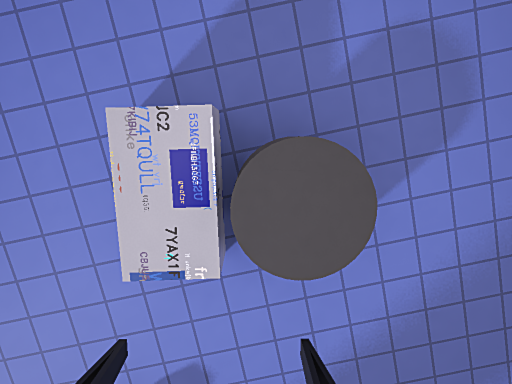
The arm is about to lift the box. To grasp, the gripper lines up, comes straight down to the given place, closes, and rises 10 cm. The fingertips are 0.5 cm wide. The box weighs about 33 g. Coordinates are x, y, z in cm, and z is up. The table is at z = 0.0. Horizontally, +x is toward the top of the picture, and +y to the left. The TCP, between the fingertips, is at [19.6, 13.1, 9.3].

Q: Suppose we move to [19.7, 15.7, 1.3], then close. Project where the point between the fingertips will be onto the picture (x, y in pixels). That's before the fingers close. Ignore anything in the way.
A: [180, 253]

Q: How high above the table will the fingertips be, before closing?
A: 1.3 cm

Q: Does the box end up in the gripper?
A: Yes
